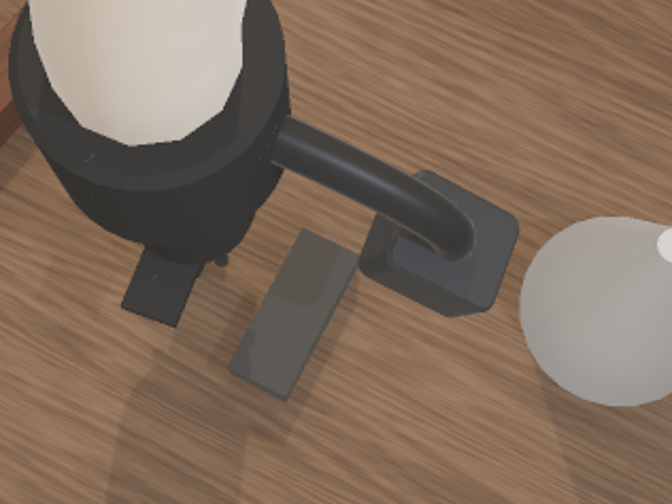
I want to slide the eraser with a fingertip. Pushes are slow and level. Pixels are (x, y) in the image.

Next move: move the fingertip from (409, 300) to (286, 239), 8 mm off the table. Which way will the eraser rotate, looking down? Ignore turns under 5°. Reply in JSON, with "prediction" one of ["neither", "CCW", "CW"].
{"prediction": "CCW"}
